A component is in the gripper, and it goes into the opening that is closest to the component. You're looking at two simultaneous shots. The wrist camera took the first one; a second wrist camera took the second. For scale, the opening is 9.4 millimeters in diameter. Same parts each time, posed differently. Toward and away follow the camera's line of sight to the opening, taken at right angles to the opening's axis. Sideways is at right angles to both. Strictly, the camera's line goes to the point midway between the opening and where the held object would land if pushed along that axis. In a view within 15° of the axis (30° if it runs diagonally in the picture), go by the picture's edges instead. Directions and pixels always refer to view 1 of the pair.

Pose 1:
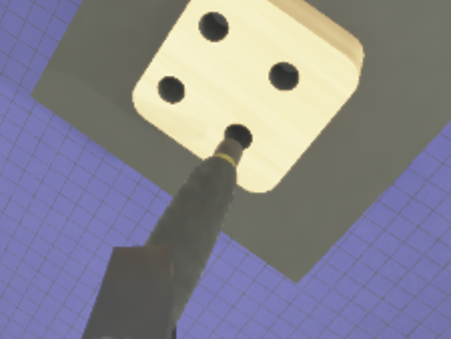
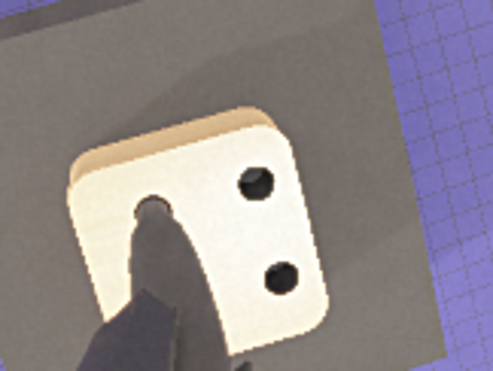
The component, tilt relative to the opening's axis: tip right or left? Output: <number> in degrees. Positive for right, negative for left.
0.0
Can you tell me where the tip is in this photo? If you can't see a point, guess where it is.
[230, 150]
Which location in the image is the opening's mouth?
[237, 137]
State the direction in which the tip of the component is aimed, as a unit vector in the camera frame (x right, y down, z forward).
[0.27, -0.39, 0.88]

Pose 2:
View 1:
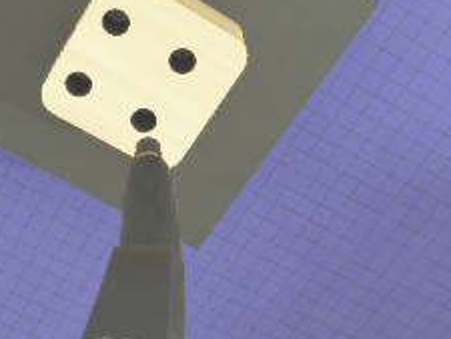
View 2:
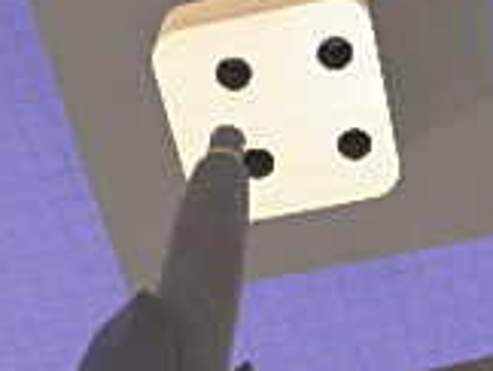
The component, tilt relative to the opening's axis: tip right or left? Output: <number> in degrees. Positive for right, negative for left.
-3.2
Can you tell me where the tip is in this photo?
[148, 148]
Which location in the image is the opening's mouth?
[143, 120]
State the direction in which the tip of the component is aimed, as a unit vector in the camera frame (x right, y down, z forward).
[-0.07, -0.39, 0.92]
